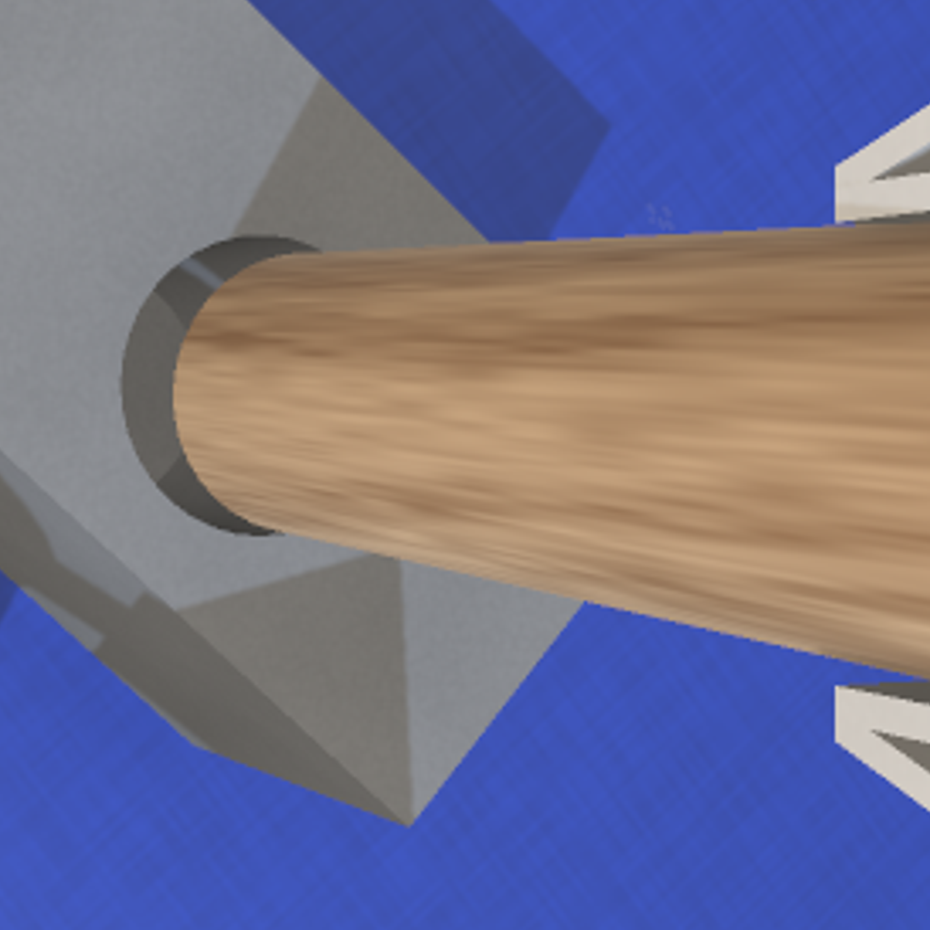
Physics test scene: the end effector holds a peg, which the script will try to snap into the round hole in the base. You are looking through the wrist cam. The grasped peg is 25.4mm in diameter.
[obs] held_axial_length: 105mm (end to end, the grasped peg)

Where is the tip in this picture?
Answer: [304, 393]
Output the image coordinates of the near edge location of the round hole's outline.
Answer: [120, 386]
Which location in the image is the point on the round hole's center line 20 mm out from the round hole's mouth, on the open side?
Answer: [367, 384]
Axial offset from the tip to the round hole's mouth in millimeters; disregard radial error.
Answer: 1.9 mm
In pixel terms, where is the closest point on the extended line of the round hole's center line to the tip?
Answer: [271, 385]
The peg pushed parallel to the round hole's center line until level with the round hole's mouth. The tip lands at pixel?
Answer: [295, 393]
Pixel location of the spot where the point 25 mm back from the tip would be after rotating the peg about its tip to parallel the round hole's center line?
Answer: [445, 392]
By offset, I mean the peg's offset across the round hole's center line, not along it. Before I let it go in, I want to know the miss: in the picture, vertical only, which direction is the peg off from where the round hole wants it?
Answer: Down
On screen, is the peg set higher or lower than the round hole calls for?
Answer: lower
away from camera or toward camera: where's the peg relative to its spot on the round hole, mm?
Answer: away from camera, 3.2 mm
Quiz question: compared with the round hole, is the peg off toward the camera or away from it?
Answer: Away from it
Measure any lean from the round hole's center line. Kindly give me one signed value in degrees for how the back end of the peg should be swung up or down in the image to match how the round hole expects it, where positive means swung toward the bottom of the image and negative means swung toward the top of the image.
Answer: -2°
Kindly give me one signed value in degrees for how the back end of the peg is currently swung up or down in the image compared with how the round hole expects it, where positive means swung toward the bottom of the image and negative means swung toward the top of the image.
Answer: +2°
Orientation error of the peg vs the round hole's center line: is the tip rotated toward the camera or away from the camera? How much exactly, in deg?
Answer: 0°
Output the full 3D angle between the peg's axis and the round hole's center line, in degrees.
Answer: 2
